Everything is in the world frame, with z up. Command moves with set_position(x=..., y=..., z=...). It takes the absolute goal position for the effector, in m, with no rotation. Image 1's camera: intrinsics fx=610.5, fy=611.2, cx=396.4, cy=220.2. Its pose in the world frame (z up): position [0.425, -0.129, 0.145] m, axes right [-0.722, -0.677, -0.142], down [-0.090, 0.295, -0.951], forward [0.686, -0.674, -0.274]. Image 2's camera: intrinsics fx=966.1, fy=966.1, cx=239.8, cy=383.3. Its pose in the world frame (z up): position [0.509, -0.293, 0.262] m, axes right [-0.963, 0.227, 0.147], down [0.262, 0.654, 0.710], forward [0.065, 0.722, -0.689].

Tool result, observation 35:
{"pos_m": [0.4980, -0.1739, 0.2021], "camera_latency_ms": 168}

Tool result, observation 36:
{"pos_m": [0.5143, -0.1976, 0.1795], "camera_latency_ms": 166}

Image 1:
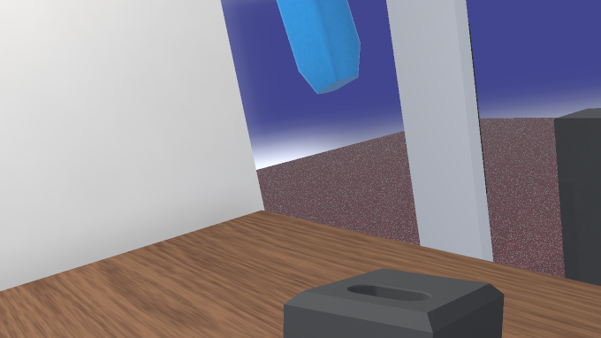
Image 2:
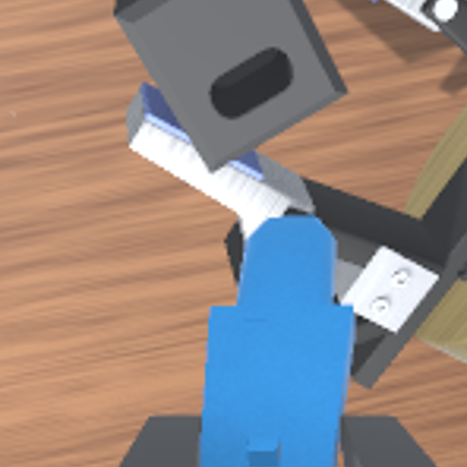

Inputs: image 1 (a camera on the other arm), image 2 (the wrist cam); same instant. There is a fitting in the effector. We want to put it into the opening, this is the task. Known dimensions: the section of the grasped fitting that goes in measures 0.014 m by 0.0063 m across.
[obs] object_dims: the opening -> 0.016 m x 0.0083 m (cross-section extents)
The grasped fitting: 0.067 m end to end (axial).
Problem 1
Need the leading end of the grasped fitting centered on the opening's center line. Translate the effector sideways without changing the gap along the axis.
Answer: set_position(x=0.5134, y=-0.2104, z=0.1763)

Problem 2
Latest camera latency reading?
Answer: 166 ms
